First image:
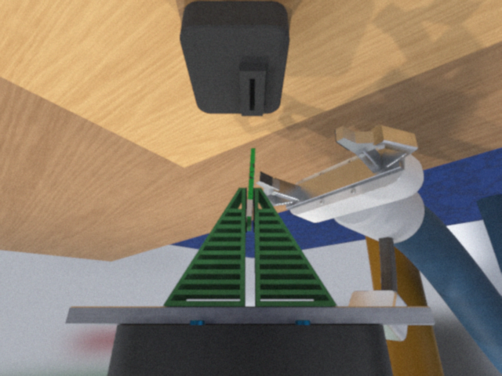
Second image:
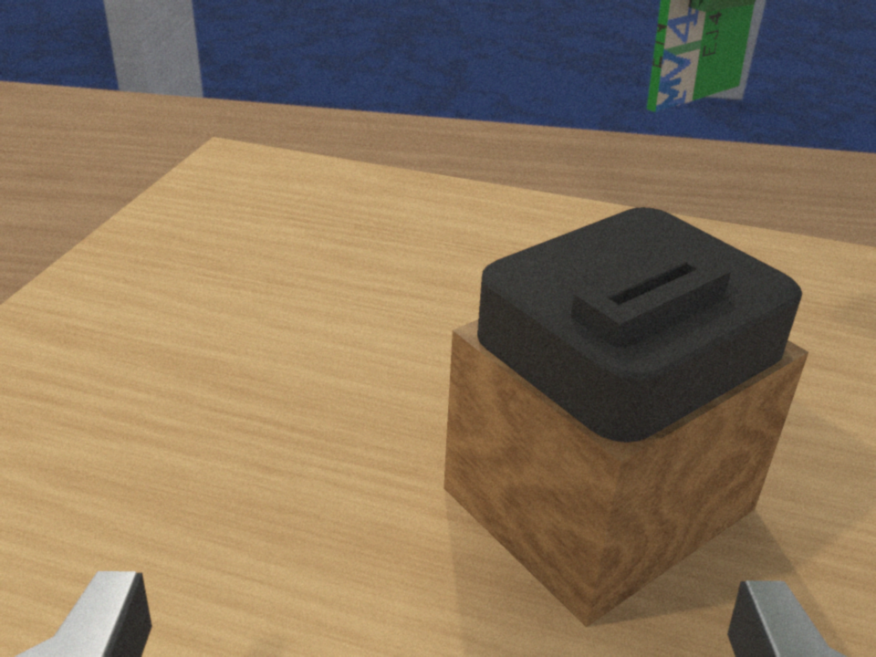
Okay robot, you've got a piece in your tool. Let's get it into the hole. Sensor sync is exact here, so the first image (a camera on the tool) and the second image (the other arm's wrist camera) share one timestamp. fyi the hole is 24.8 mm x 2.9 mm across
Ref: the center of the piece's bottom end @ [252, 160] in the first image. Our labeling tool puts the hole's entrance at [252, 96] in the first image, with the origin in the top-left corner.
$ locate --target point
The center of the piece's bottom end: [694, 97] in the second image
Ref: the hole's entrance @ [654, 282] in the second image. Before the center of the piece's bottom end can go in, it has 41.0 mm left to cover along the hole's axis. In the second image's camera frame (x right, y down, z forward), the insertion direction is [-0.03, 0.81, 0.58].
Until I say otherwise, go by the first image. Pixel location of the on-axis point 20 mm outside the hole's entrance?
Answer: [252, 125]

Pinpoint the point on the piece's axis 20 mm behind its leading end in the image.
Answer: [250, 198]

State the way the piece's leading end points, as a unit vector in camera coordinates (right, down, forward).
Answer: [0.06, -0.91, 0.41]

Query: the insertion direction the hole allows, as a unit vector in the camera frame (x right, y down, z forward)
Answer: [0.00, -0.91, 0.42]

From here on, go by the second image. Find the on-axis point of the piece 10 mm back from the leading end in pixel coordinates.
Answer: [702, 43]

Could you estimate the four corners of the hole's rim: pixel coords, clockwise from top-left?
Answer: [608, 297], [687, 262], [697, 268], [619, 304]

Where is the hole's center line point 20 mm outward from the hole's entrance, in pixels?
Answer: [671, 198]

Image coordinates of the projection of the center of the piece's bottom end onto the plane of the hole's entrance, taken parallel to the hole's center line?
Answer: [655, 282]

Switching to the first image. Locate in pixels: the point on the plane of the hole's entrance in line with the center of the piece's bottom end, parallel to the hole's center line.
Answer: [252, 95]

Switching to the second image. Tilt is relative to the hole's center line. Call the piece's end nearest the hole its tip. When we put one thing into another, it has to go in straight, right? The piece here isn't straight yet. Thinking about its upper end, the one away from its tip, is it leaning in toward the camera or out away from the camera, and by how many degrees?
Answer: Out away from the camera, 2 degrees.

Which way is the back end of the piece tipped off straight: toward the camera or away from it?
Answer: The back end is tipped away from the camera.

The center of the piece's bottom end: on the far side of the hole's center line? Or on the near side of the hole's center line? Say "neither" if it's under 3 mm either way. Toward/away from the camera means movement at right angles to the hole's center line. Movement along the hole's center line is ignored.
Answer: neither
